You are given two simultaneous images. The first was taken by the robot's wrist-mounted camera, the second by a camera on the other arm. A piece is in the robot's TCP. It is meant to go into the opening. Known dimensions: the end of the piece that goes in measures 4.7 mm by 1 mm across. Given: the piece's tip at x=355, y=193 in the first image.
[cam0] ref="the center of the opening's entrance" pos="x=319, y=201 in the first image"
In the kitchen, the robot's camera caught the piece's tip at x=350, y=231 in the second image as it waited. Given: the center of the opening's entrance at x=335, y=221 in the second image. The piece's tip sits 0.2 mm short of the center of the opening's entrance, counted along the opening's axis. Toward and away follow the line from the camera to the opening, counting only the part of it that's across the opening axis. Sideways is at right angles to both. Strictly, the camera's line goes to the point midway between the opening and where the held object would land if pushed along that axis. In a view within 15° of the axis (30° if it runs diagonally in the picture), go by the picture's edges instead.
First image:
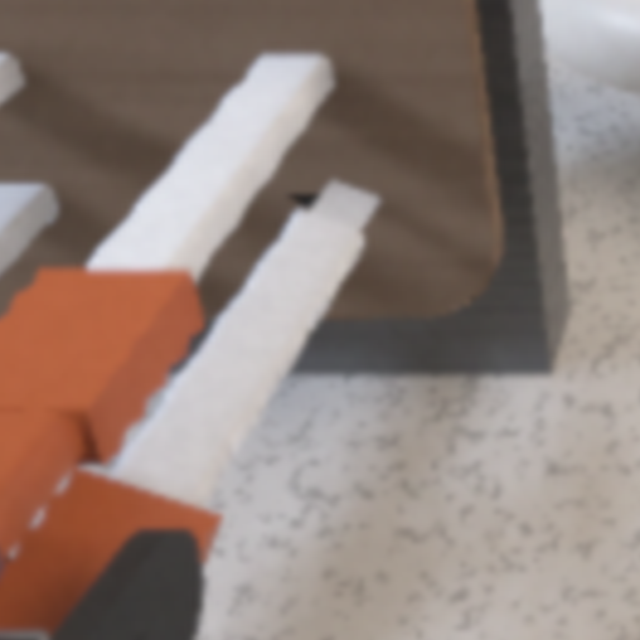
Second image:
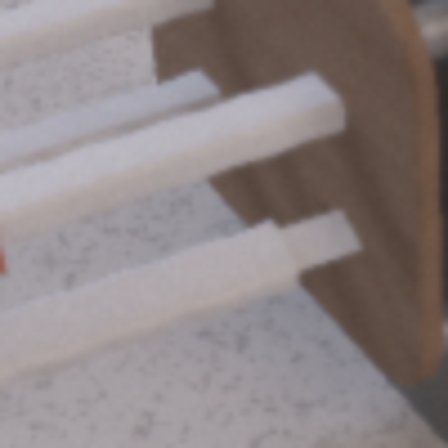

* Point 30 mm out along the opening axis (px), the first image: x=183, y=418
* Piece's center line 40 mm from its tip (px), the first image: x=145, y=508
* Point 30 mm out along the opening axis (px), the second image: x=42, y=329
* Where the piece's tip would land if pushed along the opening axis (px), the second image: x=352, y=230
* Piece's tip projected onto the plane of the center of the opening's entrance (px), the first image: x=355, y=191
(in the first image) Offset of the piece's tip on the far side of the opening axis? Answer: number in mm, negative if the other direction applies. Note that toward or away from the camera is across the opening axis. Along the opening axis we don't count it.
-2.8
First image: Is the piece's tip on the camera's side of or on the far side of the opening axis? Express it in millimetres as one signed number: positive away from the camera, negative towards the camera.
-2.8
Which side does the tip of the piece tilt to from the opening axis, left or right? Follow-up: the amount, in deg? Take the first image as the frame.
Right, 2°
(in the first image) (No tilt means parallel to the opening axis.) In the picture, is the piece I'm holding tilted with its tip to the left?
No
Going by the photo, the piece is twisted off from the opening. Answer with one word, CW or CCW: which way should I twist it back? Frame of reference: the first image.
CCW
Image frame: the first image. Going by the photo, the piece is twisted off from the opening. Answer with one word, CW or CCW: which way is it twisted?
CW
